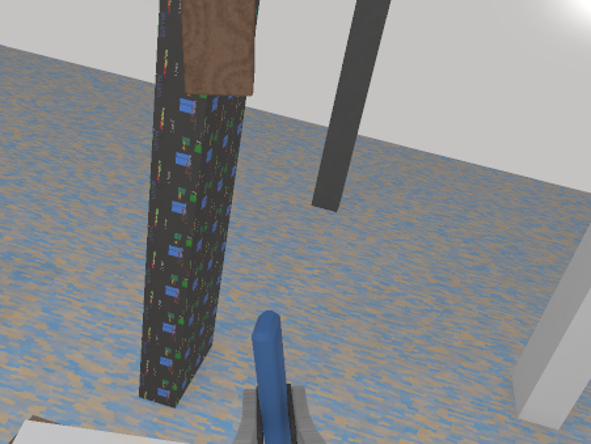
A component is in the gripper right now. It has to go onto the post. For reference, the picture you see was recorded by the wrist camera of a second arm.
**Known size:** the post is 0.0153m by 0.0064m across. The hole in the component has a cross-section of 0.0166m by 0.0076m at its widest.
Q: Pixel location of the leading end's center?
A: [222, 82]
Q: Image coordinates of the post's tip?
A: [265, 321]
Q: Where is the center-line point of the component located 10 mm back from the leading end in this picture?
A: [221, 32]
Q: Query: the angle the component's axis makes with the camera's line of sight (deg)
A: 77
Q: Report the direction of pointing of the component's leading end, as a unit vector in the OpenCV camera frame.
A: [-0.04, 0.83, 0.56]
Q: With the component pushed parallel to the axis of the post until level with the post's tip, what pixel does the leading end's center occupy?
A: [251, 324]
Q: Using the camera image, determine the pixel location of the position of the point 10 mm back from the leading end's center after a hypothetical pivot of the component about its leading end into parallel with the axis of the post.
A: [216, 32]
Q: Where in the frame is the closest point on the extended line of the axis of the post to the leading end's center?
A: [239, 80]
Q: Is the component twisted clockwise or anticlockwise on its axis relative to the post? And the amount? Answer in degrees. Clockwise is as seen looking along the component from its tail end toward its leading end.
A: 10° anticlockwise
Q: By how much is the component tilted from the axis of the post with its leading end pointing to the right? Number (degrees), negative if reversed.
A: -7
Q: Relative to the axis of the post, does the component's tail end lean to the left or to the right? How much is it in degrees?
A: 7° right
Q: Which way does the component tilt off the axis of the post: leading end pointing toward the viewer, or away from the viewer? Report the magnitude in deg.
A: 4° away
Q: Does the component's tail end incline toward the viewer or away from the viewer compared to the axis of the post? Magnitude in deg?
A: 4° toward
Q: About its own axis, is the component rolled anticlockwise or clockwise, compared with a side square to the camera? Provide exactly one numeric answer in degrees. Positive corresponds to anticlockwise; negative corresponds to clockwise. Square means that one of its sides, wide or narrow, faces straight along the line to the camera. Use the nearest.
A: -4
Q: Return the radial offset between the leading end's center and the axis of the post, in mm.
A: 4.0
